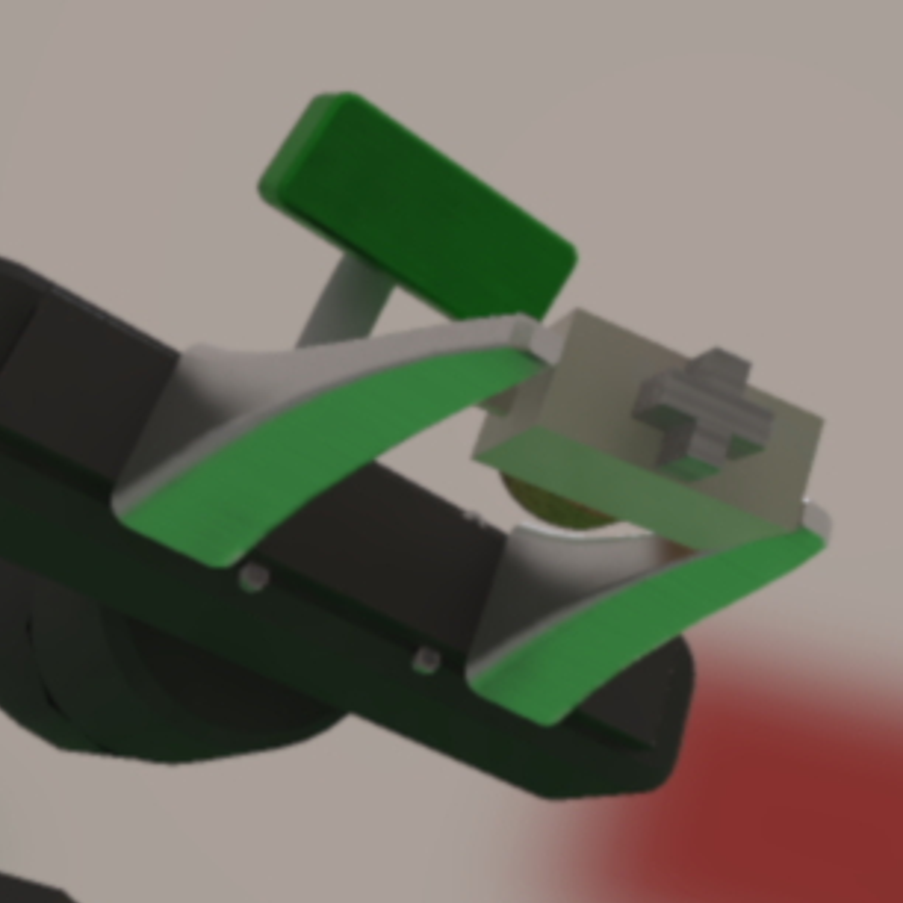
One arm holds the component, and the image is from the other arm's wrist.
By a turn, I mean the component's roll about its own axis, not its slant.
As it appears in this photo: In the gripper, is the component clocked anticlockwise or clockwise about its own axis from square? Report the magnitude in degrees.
Anticlockwise, 5°
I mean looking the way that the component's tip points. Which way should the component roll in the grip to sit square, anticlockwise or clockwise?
Anticlockwise
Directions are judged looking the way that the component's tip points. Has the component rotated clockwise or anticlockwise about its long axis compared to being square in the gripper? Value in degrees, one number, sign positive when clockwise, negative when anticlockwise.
5
